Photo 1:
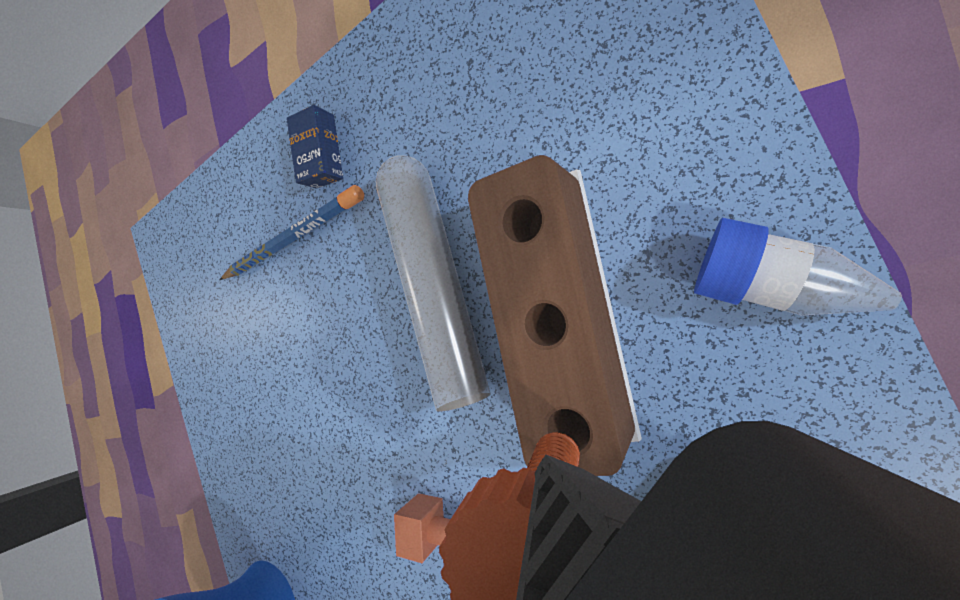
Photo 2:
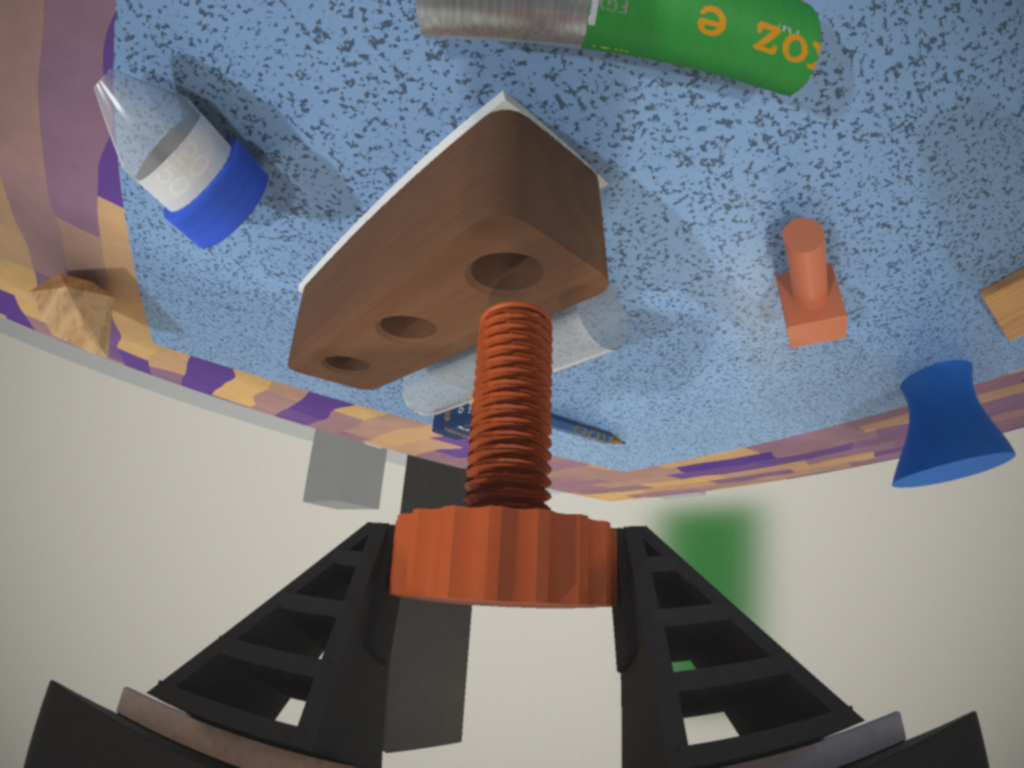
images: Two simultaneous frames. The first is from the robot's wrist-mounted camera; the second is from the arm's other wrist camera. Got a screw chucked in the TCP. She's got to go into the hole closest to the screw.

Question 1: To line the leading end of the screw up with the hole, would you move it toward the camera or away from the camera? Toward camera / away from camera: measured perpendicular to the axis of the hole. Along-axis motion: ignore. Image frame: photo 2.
Away

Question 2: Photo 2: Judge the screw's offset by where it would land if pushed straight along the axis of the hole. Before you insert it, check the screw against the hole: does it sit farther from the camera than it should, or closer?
Closer

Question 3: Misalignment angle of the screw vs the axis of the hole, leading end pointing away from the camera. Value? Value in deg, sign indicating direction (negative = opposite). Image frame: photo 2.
+10

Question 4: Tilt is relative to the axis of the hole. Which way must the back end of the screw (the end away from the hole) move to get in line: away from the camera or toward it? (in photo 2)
Away from the camera

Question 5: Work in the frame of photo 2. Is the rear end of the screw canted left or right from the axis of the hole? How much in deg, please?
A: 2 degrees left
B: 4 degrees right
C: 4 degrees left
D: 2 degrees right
A

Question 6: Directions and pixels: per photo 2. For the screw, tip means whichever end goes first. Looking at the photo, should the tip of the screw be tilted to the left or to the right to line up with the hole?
To the left.
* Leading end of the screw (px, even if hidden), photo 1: (557, 452)
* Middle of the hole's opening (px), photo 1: (567, 431)
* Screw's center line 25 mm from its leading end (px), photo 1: (544, 493)
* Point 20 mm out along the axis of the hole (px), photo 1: (550, 452)
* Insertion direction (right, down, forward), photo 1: [0.47, -0.06, 0.88]
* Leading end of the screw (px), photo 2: (516, 321)
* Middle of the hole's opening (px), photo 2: (507, 276)
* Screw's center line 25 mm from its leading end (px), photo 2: (511, 428)
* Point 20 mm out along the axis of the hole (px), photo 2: (504, 356)
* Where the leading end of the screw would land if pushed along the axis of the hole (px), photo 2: (517, 272)
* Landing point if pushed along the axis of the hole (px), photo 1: (568, 439)

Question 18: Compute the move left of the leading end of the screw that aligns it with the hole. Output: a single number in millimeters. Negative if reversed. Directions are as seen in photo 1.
+0.4
